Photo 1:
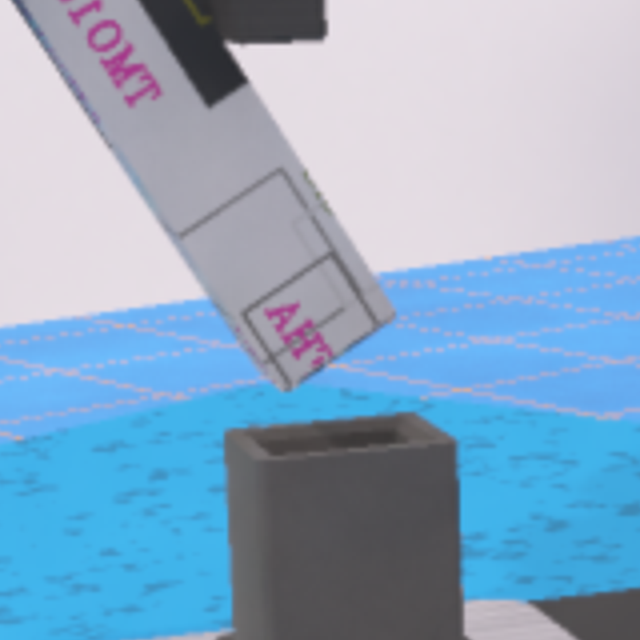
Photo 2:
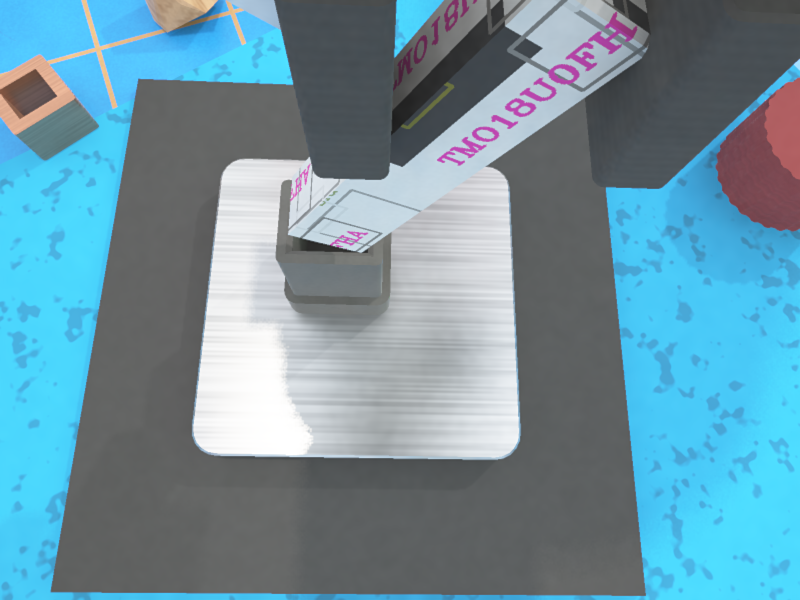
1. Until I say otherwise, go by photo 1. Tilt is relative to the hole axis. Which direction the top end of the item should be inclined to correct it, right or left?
It should be inclined to the right.

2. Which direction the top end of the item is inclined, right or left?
It is inclined to the left.

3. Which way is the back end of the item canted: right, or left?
It's canted left.

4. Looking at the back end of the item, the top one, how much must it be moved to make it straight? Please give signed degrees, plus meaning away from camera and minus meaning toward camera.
+10.7°

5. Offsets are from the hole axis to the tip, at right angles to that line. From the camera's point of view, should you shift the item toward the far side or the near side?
The near side

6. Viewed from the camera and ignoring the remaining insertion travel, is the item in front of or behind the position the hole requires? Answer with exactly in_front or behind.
behind
